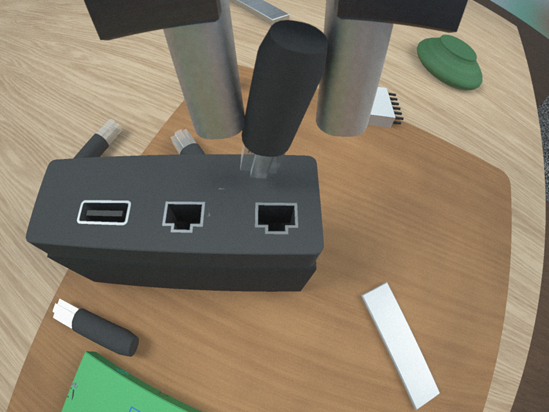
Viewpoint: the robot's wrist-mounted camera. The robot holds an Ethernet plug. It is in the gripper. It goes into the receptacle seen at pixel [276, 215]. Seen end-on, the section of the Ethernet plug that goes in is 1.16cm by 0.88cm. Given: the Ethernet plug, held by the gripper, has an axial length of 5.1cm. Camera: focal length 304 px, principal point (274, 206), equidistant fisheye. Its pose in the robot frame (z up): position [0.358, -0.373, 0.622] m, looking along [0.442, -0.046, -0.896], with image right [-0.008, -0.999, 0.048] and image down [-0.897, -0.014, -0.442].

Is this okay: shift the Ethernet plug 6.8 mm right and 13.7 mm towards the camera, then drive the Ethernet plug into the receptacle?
No. Swing the Ethernet plug's back end 8° left and 5° away from the camera, pivoting on its tip. Then make that move, and slide it straight in.
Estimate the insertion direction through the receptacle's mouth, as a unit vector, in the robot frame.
[0.00, 0.00, -1.00]
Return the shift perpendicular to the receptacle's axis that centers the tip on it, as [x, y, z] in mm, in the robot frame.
[-14.0, -6.1, 0.0]
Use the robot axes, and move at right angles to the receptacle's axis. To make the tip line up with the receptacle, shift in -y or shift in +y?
-y
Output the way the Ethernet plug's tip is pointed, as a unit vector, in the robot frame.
[0.09, 0.14, -0.99]
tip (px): (258, 163)
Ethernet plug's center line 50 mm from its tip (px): (297, 40)
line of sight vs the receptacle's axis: 25°
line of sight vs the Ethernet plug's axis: 30°
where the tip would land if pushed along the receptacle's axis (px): (258, 178)
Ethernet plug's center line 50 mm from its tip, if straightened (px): (260, 24)
